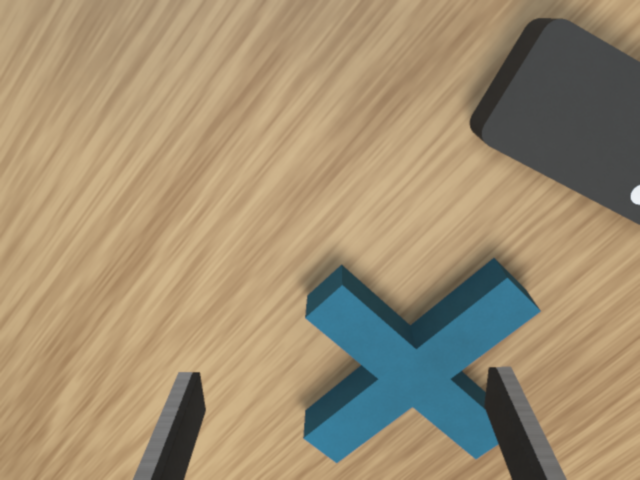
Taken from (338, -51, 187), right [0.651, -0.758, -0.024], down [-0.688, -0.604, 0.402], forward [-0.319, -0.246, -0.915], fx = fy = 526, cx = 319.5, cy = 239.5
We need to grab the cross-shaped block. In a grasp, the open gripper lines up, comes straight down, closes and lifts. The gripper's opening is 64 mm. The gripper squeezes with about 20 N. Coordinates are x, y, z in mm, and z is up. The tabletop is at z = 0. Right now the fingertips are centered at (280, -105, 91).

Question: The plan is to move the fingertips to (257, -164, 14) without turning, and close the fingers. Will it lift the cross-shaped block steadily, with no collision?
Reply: Yes.
